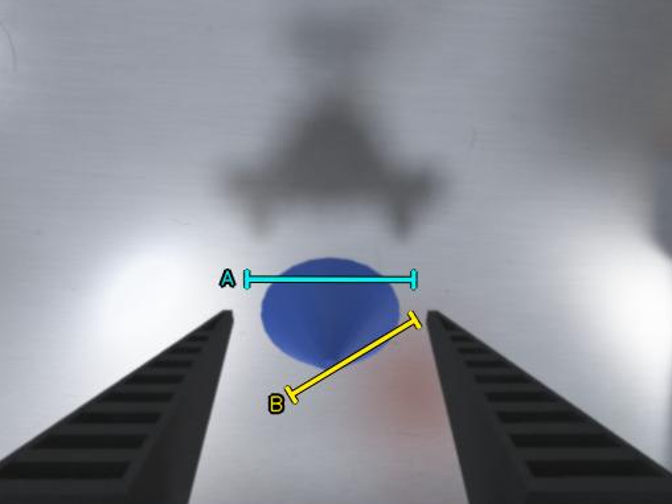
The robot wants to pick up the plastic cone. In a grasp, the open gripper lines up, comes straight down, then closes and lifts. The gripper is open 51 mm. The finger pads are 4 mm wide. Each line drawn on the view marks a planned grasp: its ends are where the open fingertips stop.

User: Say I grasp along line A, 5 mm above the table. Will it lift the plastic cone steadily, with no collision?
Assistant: No.
